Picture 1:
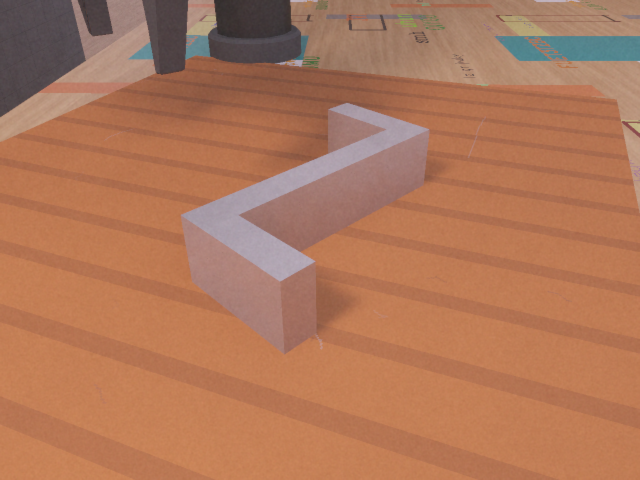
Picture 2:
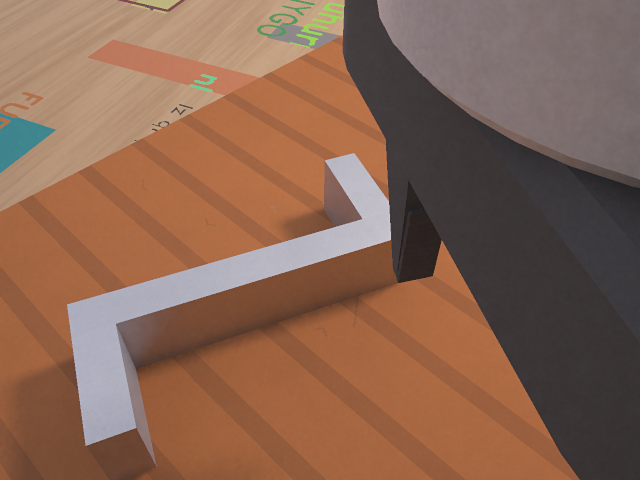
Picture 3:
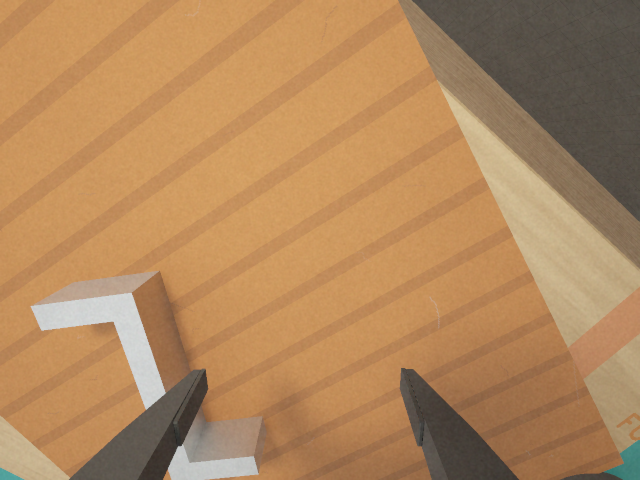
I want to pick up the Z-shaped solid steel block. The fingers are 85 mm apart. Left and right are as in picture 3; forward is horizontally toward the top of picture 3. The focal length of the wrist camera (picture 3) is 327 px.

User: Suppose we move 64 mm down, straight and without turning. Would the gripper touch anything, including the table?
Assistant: No.

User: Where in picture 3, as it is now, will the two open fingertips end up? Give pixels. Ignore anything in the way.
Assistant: (242, 307) and (377, 307)

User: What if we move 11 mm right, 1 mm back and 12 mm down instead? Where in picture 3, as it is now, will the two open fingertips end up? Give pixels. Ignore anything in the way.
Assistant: (238, 363) and (416, 363)

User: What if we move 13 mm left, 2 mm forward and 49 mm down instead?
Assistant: (212, 317) and (358, 316)

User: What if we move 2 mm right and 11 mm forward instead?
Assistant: (210, 356) and (407, 355)

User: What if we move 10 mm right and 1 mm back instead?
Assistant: (230, 380) and (423, 379)
